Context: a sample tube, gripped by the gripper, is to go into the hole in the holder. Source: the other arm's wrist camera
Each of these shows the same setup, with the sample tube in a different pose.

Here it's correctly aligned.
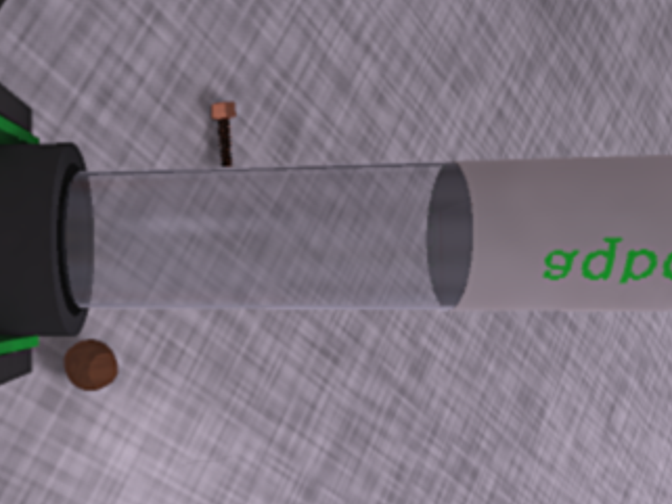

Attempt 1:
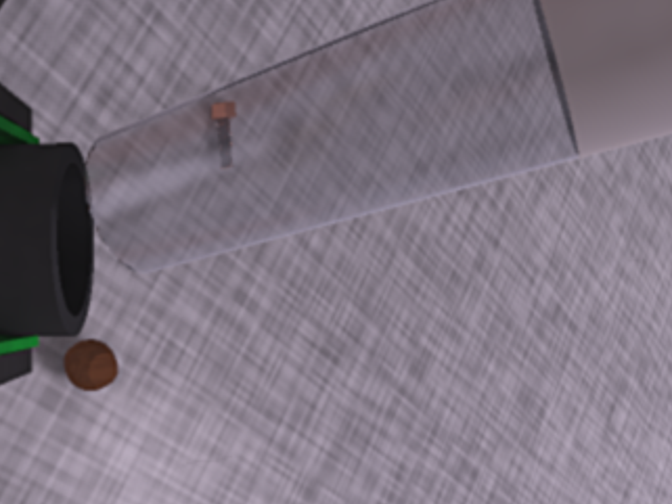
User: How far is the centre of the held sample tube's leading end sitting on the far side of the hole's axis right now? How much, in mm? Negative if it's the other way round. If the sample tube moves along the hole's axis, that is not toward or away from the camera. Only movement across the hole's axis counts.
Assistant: -5
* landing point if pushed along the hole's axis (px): [68, 206]
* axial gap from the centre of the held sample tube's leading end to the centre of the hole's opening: 10 mm

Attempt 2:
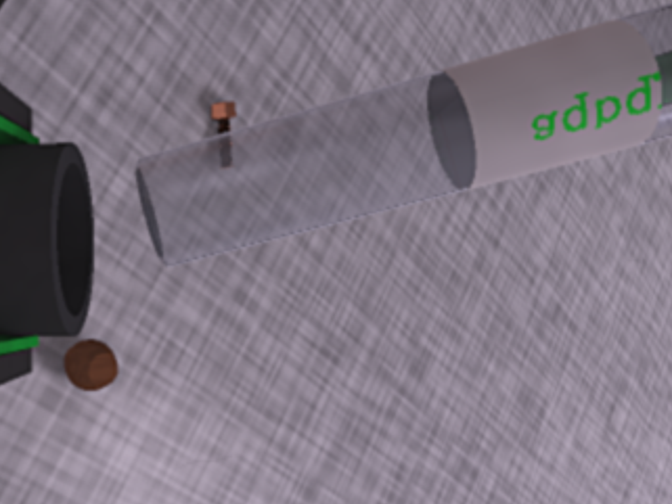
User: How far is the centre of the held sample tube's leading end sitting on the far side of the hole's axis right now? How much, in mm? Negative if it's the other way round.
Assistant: 27
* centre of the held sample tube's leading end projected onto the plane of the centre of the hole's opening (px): [103, 215]
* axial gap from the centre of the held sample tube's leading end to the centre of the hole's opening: 10 mm

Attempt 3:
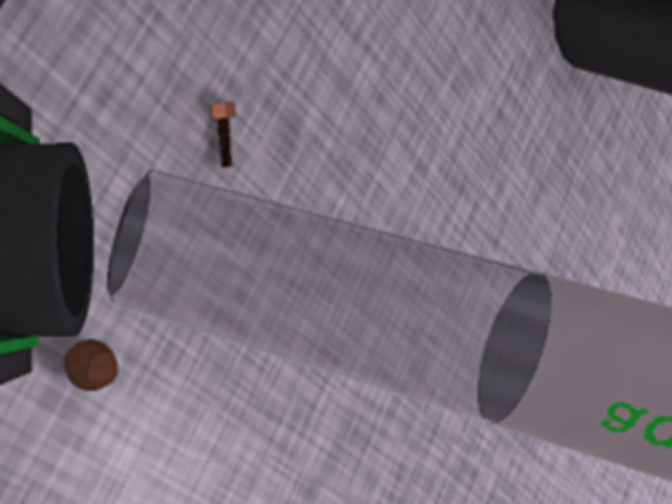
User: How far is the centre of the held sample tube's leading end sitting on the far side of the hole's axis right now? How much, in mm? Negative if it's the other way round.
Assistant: -3
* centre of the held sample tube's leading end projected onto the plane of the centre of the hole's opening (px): [72, 236]
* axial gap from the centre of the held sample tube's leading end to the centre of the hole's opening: 10 mm

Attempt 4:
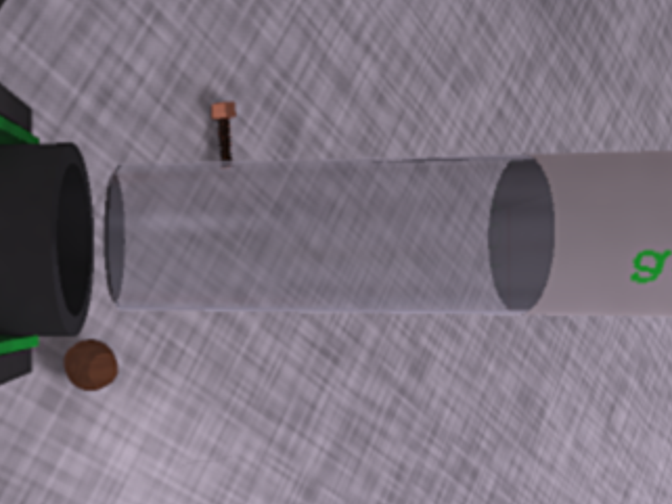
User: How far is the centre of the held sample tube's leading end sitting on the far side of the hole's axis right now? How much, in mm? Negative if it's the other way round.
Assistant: -7
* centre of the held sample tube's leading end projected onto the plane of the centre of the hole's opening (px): [67, 238]
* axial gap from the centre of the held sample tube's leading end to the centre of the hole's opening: 8 mm

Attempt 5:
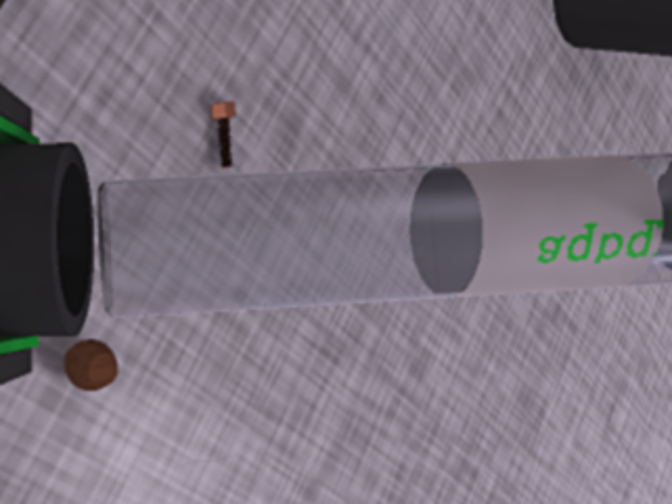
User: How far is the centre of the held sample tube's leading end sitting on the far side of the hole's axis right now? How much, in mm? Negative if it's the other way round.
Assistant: -1
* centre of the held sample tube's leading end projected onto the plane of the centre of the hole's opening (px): [74, 250]
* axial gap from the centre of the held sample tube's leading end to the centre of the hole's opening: 5 mm

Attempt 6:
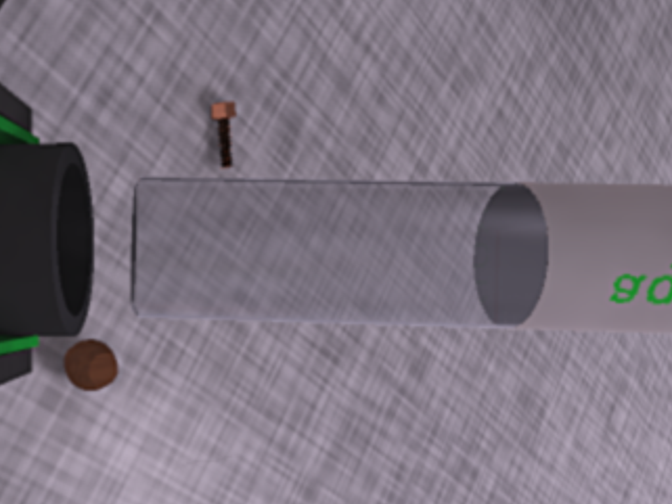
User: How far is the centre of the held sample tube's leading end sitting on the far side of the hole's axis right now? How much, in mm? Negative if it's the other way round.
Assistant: -3
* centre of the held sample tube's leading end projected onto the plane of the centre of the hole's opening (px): [72, 247]
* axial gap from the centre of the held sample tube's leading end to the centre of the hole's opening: 11 mm

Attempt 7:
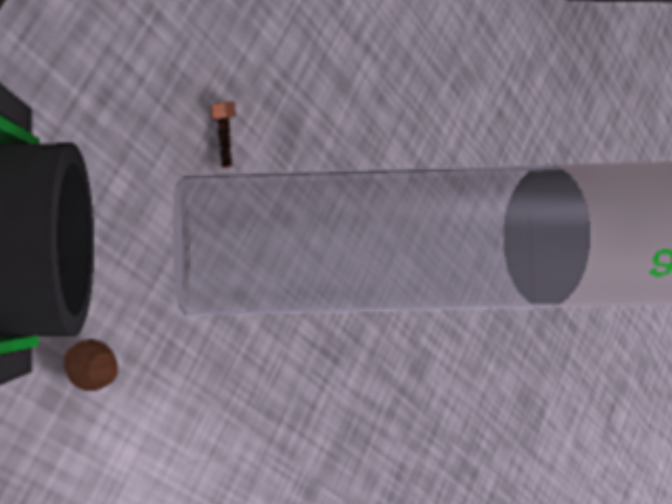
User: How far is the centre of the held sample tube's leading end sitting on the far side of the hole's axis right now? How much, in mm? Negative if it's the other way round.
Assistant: -2
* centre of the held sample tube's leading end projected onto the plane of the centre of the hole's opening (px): [73, 246]
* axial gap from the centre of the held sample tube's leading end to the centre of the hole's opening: 18 mm
